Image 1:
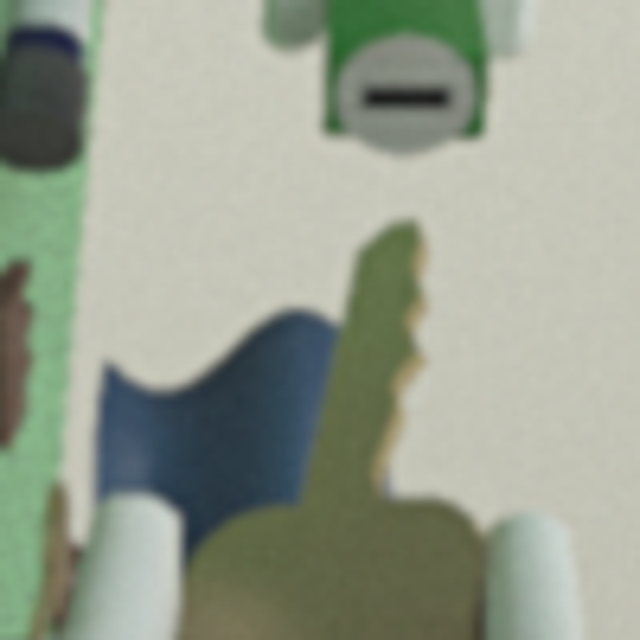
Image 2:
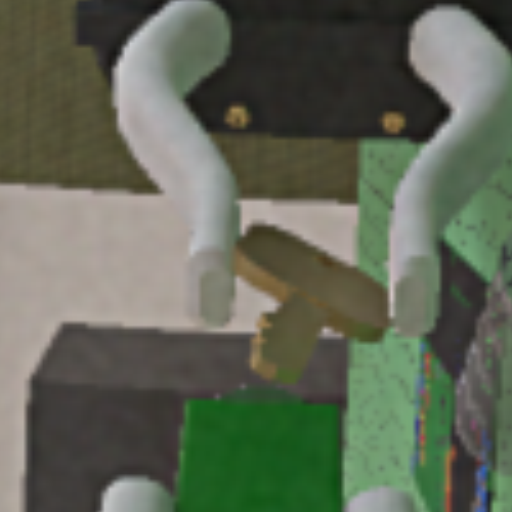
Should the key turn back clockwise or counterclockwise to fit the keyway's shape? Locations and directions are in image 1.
clockwise
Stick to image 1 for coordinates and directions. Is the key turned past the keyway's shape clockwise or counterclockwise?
counterclockwise
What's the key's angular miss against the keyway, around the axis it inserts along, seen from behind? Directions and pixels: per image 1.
25 degrees counterclockwise
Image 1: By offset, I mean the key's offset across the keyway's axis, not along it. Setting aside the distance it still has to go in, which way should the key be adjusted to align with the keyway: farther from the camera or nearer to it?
Nearer
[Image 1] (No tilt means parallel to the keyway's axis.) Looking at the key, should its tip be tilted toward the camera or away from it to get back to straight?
away
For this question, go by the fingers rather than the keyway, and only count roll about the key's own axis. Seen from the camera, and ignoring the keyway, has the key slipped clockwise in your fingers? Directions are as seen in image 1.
No
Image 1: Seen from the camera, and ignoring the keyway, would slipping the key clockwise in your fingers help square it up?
Yes
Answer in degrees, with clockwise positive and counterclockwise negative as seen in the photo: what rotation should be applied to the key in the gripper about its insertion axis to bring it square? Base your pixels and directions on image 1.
+26°
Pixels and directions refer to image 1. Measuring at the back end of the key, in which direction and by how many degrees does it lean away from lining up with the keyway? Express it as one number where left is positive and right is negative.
+11°
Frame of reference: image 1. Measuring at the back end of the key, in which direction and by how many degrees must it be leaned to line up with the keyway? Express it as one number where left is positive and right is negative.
-11°
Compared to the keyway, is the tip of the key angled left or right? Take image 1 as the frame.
Right.
